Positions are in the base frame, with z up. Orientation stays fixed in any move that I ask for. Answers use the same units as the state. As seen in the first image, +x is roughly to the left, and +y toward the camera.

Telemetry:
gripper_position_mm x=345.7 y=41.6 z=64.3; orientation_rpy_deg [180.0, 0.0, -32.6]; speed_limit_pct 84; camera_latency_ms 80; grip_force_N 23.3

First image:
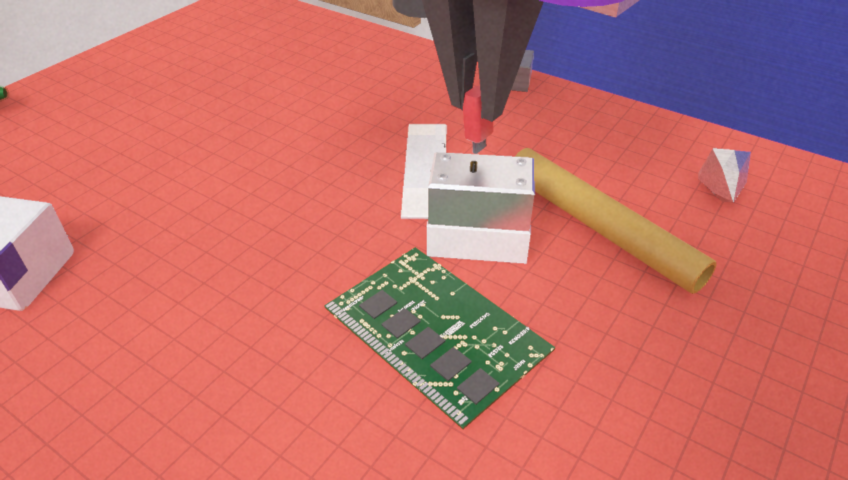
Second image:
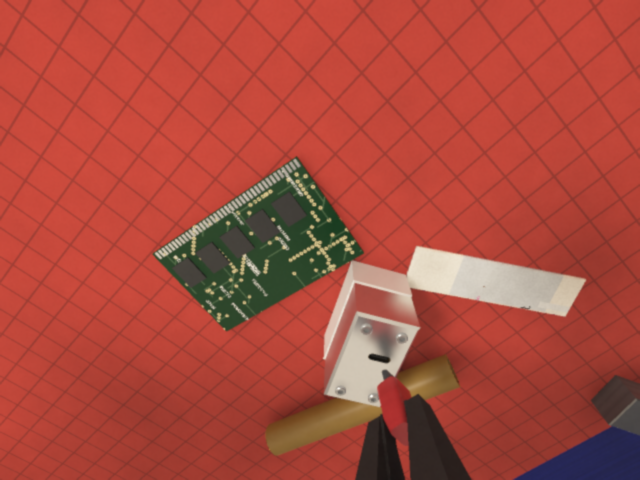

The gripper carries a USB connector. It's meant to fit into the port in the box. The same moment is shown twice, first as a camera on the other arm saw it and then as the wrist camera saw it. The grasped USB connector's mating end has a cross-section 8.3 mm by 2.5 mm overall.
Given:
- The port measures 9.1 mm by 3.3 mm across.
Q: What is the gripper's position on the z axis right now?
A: 64.3 mm

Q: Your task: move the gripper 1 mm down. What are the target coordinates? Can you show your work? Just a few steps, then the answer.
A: Now at x=345.7 y=41.6 z=64.3
Move by x=0.0 y=0.0 z=-1.0
x: 345.7 + 0.0 = 345.7
y: 41.6 + 0.0 = 41.6
z: 64.3 - 1.0 = 63.3
Answer: x=345.7 y=41.6 z=63.3

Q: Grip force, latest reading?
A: 23.3 N

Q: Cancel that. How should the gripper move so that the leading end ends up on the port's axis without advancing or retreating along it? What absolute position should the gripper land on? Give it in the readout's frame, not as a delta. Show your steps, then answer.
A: Now at x=345.7 y=41.6 z=64.3
Move by x=2.1 y=4.2 z=0.0
x: 345.7 + 2.1 = 347.8
y: 41.6 + 4.2 = 45.8
z: 64.3 + 0.0 = 64.3
Answer: x=347.8 y=45.8 z=64.3
